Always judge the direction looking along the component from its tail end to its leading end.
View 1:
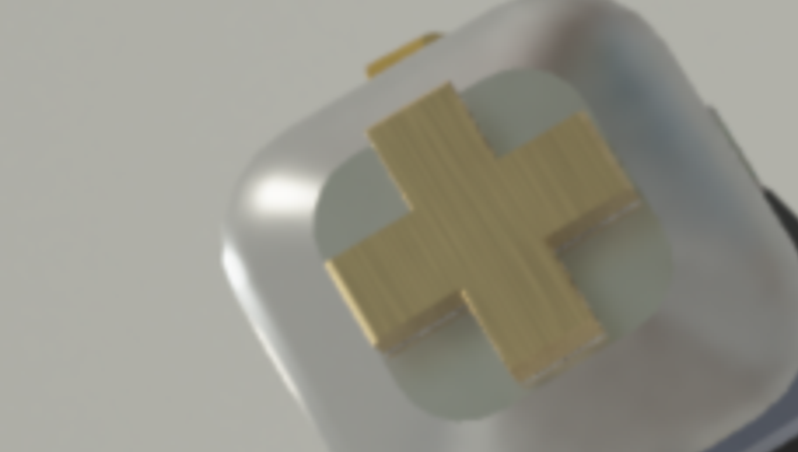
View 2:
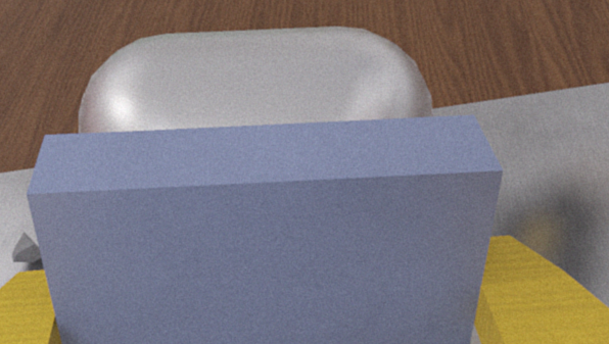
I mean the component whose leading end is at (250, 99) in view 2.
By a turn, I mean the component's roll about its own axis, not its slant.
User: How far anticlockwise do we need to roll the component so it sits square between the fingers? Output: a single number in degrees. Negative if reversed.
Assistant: 2
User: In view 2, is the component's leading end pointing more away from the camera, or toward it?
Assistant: away
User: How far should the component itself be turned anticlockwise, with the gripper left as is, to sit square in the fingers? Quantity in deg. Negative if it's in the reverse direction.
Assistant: 2
